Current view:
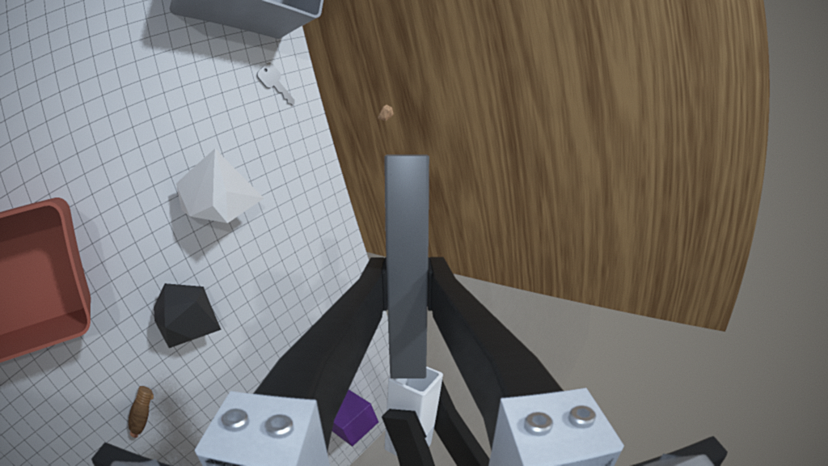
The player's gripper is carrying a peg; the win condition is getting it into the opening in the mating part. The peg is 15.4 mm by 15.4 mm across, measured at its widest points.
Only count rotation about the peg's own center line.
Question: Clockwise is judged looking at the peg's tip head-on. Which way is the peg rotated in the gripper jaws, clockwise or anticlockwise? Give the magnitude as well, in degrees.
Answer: 0.0°

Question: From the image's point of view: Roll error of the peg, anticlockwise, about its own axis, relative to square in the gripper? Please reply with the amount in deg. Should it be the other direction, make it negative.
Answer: 0.0
